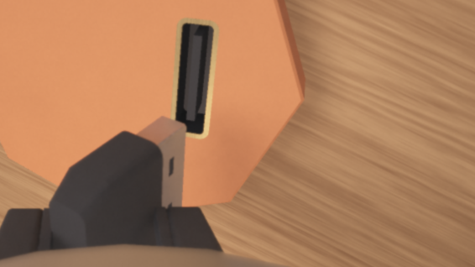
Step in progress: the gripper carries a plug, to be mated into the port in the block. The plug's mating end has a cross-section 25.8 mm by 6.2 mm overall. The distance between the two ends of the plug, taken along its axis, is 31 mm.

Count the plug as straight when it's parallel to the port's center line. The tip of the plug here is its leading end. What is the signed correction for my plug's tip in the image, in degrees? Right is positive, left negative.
-19.3°

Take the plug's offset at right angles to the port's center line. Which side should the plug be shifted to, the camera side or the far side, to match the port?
The camera side, 13 mm.

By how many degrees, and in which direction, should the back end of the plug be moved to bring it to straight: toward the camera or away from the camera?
9.6°, toward the camera

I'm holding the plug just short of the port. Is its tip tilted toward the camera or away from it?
Toward the camera.

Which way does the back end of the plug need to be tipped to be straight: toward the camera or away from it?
The back end needs to be tipped toward the camera.
